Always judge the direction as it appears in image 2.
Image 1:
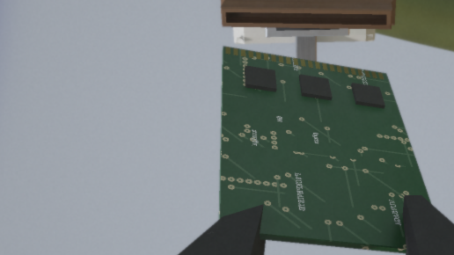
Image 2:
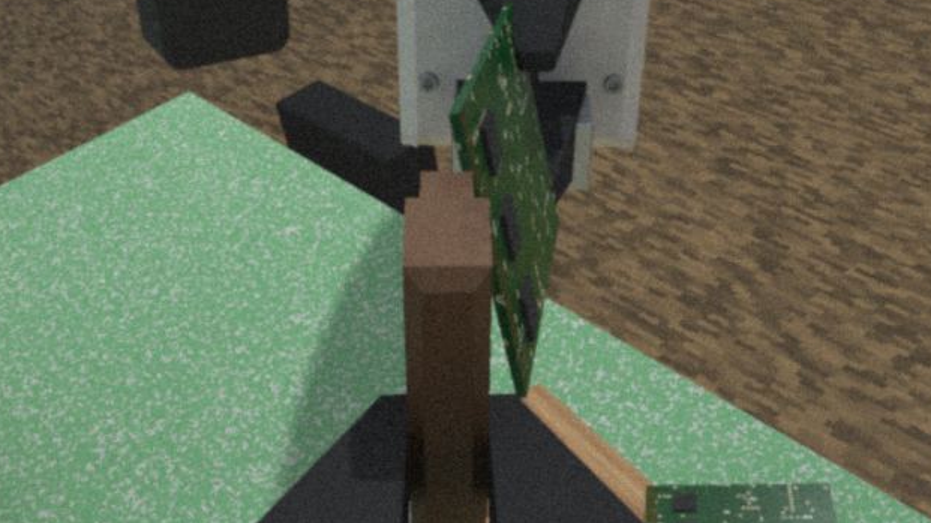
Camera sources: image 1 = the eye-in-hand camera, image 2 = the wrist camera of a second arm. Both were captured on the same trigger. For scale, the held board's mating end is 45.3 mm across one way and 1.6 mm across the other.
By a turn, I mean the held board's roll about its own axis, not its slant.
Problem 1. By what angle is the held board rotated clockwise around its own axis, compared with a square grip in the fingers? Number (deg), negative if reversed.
-14
